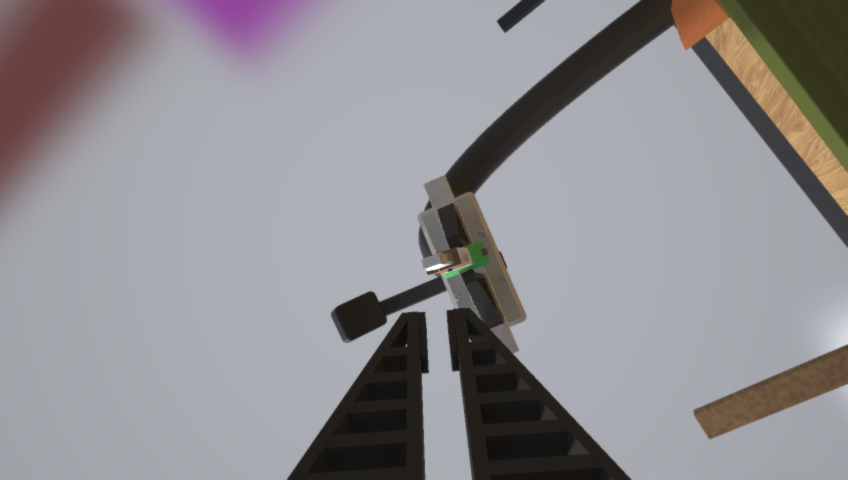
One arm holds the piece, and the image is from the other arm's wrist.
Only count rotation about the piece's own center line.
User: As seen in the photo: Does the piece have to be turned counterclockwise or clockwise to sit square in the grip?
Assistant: counterclockwise

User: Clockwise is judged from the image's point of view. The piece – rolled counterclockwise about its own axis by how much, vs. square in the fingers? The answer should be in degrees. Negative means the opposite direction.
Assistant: -4

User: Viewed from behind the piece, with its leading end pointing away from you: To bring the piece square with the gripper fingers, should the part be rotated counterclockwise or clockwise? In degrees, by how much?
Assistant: clockwise, 4°

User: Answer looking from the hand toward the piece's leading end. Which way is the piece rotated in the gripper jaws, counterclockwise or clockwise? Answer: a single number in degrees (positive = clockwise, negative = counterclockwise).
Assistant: -4
